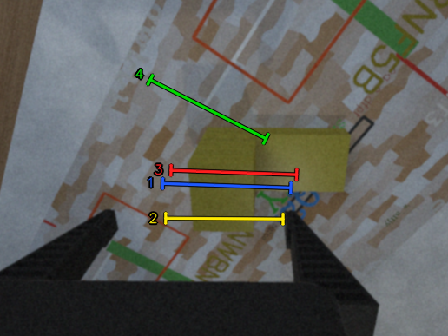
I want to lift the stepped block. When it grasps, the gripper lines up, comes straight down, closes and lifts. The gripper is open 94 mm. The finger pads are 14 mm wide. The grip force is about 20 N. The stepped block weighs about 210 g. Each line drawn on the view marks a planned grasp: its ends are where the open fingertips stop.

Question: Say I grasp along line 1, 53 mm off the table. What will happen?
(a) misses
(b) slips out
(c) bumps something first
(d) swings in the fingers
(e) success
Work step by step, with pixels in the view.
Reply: Open fingertips: (162, 183) and (290, 187)
Way in: clear.
The fingers overlap it by 18 mm from their tips.
Width at the pads: 42 mm
Once gripped, the pads press on it head-on.
Weight: about 210 g
Center of mass: (252, 169), 18 mm horizontally from the middle of where it's gripped
The pads can hold that.
Answer: e
